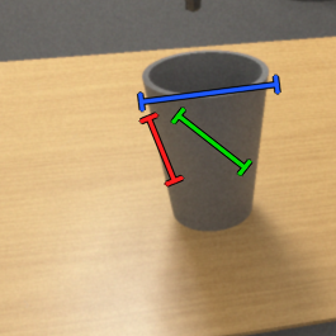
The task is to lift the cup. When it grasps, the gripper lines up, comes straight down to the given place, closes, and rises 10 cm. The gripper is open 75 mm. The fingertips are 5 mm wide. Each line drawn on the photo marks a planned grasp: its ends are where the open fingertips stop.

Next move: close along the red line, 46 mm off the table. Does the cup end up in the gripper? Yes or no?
No
